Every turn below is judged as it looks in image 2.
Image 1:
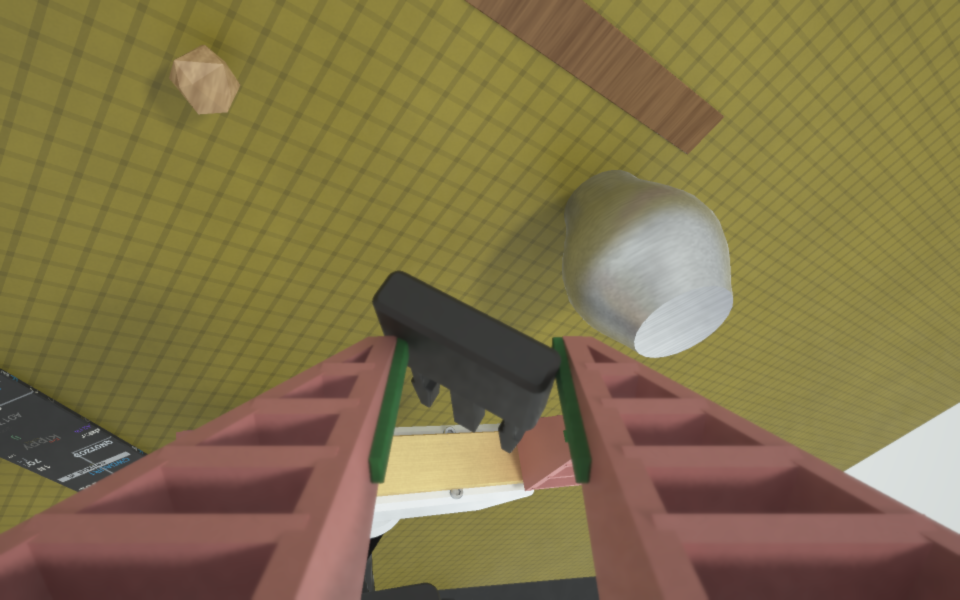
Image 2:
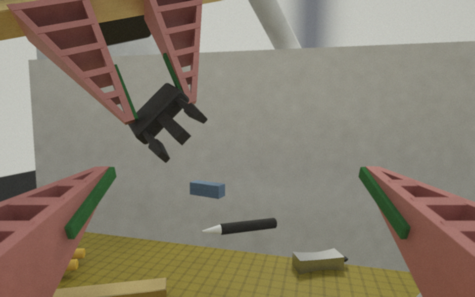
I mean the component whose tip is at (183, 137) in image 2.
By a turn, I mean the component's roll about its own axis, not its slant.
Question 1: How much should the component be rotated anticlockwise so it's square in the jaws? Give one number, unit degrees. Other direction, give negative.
-30
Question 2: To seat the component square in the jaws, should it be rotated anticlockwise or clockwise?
Clockwise
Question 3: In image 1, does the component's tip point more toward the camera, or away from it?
Away
